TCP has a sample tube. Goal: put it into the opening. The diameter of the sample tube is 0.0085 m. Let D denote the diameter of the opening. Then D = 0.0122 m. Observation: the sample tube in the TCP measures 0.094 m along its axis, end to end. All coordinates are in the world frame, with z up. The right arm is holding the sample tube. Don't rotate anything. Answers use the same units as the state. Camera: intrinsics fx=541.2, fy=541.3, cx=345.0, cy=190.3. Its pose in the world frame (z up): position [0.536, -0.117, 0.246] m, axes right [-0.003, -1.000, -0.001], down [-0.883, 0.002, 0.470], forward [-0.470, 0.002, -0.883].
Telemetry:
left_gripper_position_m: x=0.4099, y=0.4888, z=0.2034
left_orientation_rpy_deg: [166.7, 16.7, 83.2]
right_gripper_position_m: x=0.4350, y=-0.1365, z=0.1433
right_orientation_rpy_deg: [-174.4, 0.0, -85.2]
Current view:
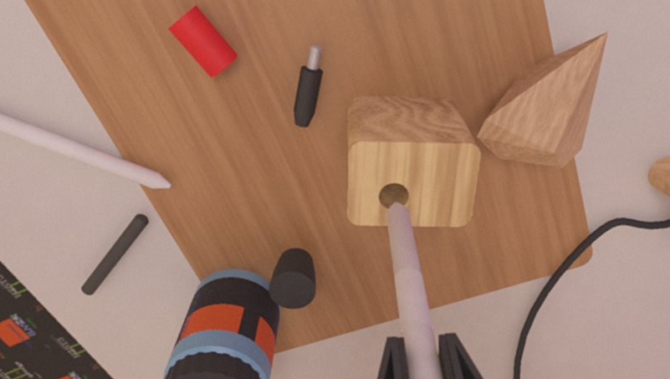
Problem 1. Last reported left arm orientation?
[166.7, 16.7, 83.2]
